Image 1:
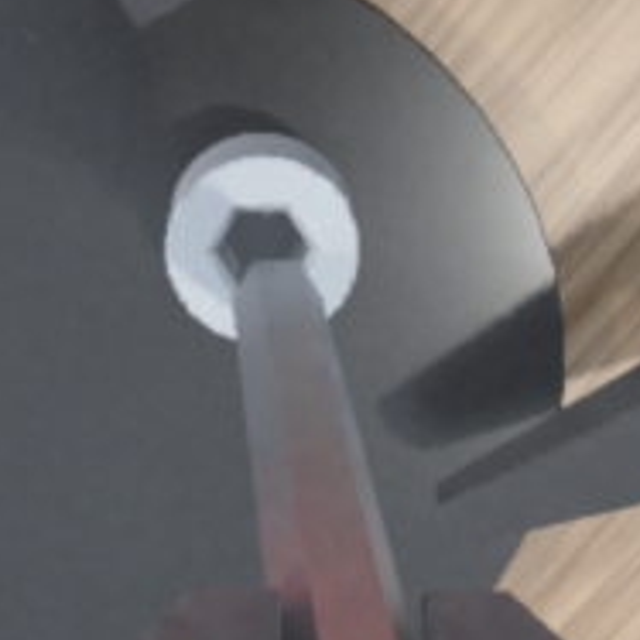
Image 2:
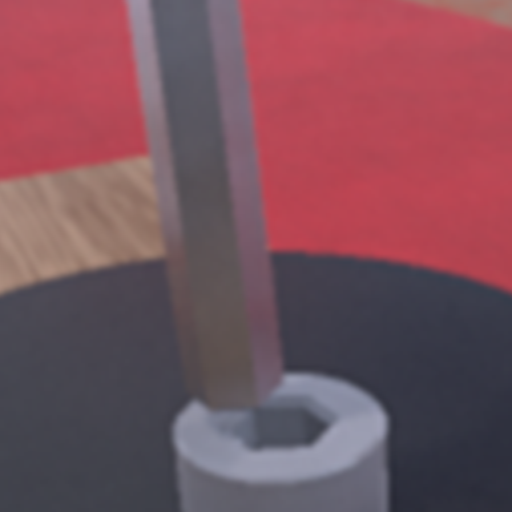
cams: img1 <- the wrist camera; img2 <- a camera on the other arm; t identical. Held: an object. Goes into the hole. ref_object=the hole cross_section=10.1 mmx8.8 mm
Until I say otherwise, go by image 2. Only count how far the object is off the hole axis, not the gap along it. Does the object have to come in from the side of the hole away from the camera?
Yes

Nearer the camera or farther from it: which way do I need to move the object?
Nearer the camera.

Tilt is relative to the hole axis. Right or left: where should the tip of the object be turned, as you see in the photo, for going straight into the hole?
left

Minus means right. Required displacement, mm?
-4 mm
